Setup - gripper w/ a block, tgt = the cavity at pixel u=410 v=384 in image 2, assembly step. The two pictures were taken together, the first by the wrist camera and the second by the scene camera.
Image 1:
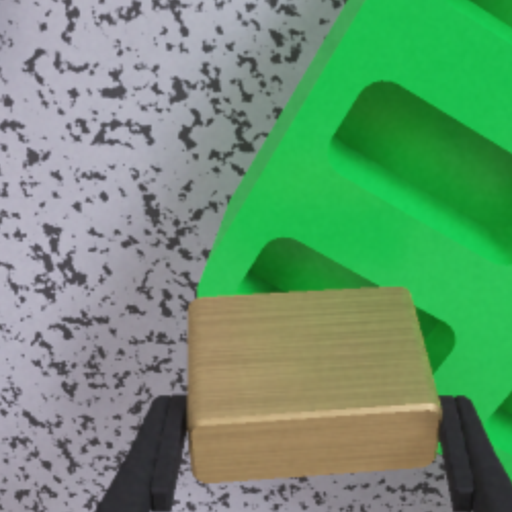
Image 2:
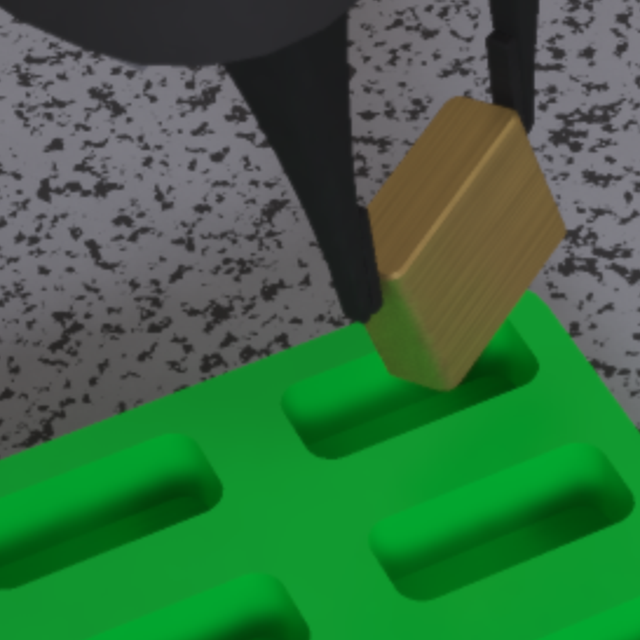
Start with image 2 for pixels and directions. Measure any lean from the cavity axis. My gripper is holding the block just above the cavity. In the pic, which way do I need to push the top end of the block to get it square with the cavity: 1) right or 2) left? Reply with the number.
1
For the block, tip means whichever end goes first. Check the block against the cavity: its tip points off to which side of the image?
Right
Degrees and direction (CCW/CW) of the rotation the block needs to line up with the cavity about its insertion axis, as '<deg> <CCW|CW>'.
30 CW
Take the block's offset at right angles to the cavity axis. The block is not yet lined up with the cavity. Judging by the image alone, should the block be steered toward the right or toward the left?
Toward the left
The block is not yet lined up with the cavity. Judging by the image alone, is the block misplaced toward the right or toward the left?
Toward the right
